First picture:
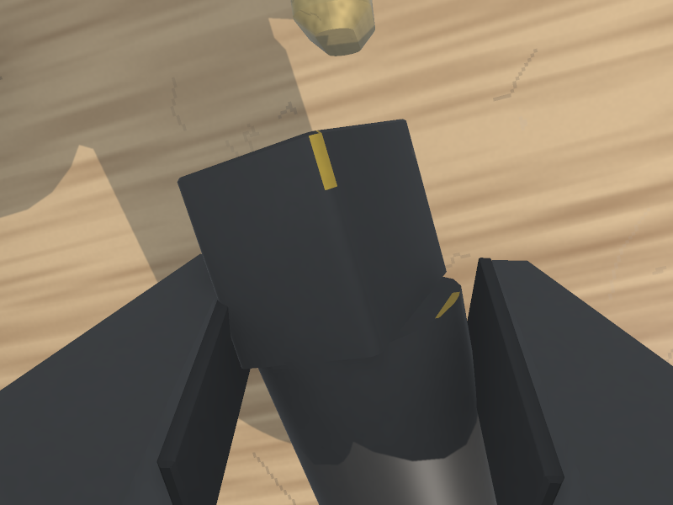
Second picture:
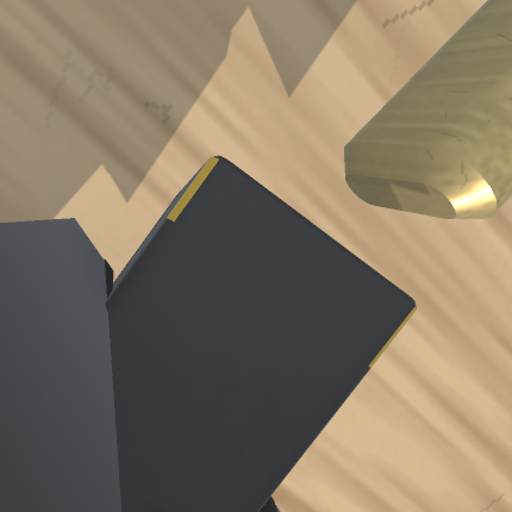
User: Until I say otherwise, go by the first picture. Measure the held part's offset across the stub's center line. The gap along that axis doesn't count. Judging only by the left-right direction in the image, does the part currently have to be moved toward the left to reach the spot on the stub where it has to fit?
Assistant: No

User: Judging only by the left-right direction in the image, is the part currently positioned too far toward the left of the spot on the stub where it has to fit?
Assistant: Yes

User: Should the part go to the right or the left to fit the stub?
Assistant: It should go to the right.

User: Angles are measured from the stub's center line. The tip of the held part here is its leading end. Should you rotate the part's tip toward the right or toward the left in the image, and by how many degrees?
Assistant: Toward the right, 9°

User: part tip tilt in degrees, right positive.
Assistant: -9
